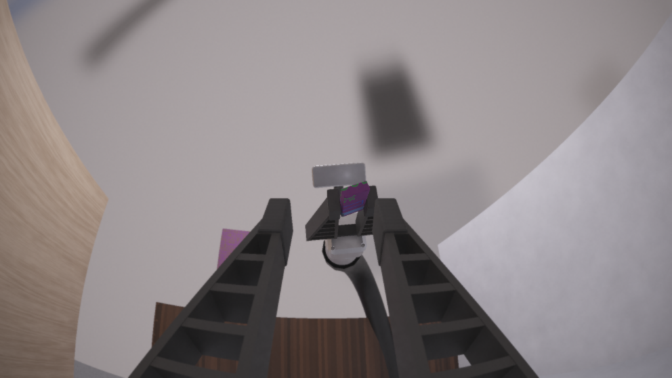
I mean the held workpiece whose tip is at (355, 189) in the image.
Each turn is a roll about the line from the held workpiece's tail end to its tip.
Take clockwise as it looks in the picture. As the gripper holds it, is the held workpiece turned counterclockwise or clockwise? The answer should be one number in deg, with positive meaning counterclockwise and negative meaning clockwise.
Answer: 14.6
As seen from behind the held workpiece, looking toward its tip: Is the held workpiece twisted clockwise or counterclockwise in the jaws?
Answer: clockwise
